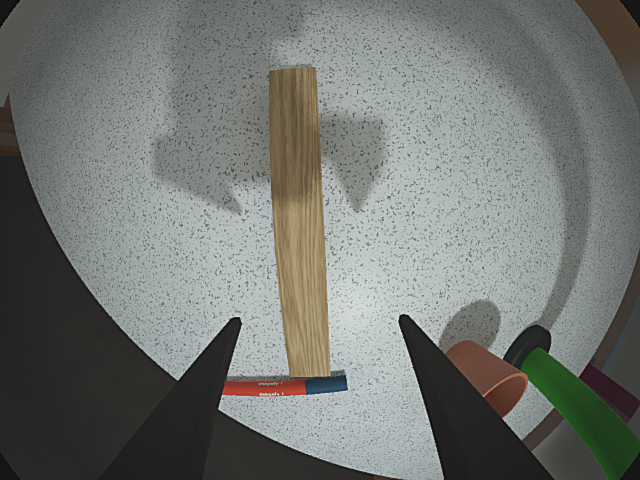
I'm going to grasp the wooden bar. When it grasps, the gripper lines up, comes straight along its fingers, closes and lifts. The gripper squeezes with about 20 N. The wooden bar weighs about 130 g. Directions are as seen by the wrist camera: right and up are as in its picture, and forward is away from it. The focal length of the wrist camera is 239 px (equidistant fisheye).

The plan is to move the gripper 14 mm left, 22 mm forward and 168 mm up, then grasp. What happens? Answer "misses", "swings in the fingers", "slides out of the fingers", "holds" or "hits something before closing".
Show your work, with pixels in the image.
Open fingertips: (245, 58) and (354, 53)
Their height above the table: 39 mm
Way in: clear.
Between the pads: nothing. They close 53 mm to the side of it.
Answer: misses

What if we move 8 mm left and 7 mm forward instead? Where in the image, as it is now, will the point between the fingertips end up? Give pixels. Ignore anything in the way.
(303, 317)

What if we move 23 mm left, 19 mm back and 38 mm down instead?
(268, 407)
